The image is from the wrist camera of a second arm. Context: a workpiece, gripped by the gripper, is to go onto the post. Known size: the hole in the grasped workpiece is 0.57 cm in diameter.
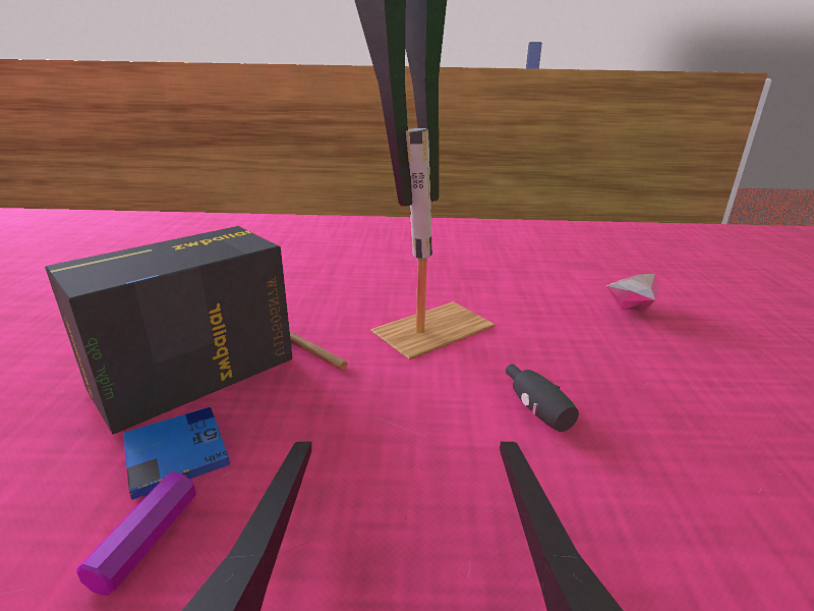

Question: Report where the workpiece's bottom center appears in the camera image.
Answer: (422, 254)
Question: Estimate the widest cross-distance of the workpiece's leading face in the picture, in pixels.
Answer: 19 px
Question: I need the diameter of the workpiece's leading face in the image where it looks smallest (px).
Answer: 8 px
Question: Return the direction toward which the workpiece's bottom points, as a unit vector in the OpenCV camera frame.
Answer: [0.05, 0.88, 0.48]
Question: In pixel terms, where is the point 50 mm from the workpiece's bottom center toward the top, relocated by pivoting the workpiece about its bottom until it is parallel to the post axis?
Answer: (425, 165)
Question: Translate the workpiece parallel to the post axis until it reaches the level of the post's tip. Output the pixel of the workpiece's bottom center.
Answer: (422, 258)
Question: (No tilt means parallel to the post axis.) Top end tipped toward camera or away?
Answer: toward
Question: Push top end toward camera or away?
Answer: away
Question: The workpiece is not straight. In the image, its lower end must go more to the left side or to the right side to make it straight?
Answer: left
